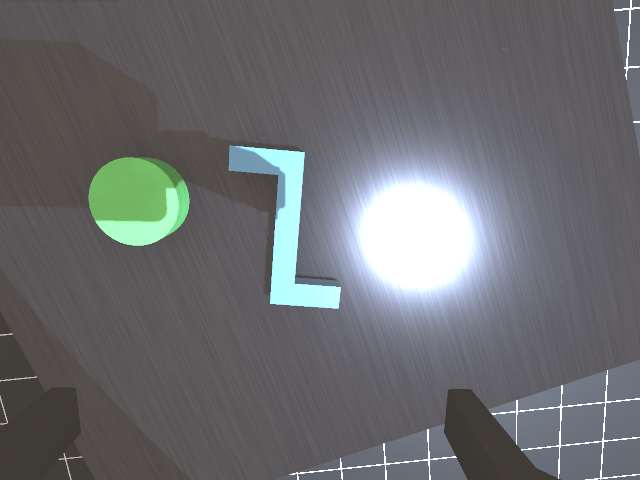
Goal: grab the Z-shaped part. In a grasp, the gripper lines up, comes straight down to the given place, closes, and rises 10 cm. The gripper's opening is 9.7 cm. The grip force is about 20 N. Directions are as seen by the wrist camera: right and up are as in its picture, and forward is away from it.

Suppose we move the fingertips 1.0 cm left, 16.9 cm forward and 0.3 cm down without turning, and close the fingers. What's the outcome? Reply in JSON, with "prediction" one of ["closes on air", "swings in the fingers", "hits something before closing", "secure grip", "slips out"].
{"prediction": "slips out"}
